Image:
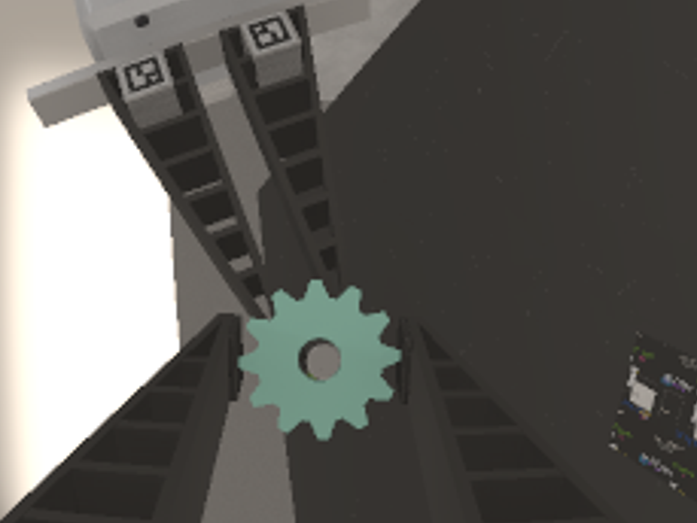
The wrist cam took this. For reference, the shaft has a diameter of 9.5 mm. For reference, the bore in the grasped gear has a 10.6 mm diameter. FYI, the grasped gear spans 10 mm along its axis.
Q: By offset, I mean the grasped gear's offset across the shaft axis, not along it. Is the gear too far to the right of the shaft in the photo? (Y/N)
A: N
